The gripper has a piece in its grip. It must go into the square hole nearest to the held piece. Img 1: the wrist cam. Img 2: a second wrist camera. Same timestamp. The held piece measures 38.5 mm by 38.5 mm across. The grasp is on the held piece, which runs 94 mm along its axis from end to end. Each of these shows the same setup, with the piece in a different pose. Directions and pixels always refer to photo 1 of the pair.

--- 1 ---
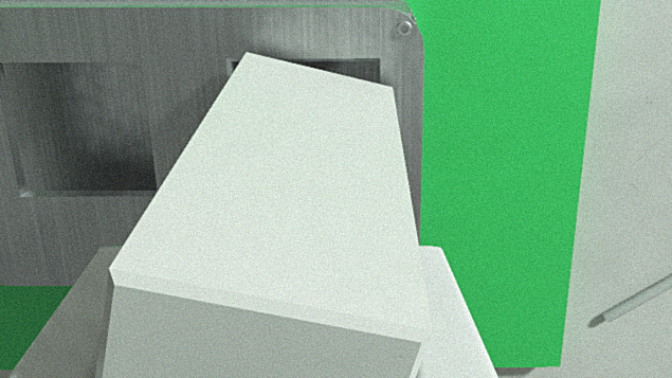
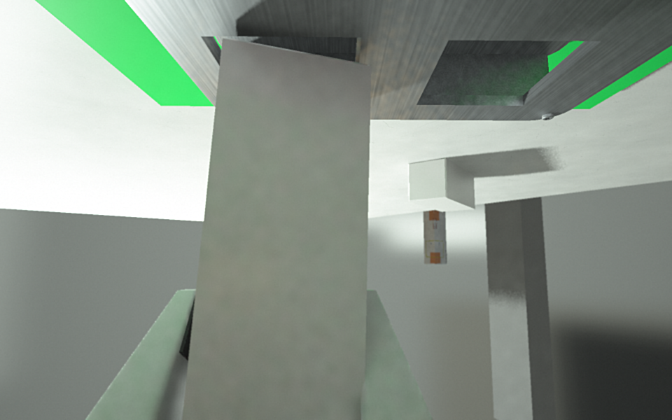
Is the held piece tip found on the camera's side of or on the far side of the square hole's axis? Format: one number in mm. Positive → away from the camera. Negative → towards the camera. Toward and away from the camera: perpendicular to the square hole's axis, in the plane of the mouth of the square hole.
0.0
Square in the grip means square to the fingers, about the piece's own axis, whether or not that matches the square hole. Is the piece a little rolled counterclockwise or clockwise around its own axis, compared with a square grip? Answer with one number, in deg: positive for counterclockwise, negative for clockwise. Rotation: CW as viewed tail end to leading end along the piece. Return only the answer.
-15
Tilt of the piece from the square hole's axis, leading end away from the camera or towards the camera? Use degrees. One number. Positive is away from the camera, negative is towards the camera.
-2
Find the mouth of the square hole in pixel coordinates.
(306, 131)

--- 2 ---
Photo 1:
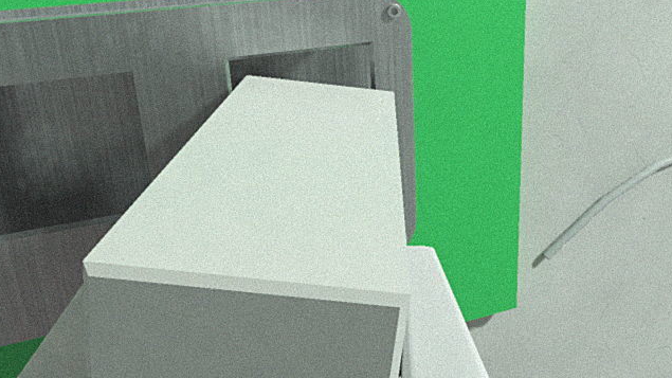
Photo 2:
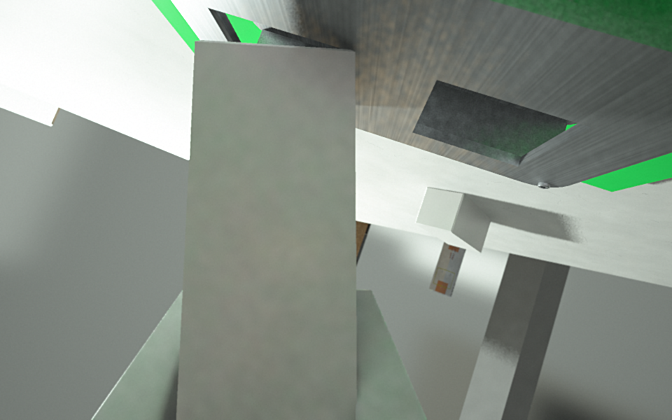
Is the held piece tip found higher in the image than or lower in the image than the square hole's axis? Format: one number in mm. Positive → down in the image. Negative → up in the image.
6.4
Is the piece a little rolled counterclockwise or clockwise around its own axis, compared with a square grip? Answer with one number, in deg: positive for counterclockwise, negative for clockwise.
-7
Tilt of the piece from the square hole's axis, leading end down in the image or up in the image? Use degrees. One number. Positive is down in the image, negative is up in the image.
0
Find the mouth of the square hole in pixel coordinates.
(307, 121)

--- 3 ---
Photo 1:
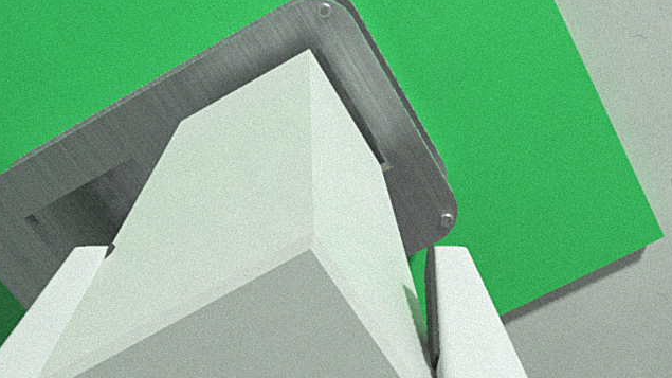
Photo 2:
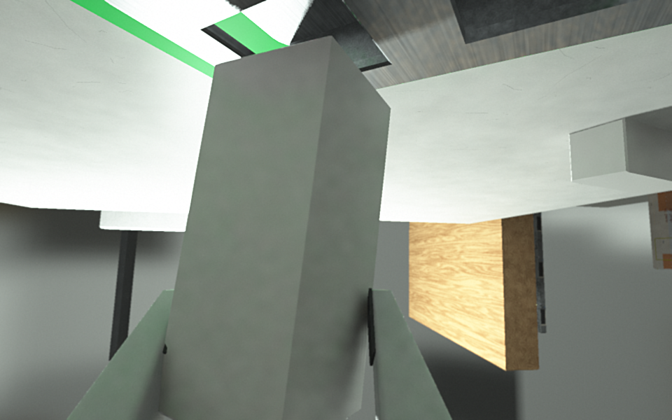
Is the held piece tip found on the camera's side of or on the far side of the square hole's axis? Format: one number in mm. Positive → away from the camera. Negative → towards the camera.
-2.7
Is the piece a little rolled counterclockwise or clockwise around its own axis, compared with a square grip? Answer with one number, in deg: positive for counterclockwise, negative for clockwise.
29
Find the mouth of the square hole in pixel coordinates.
(295, 142)
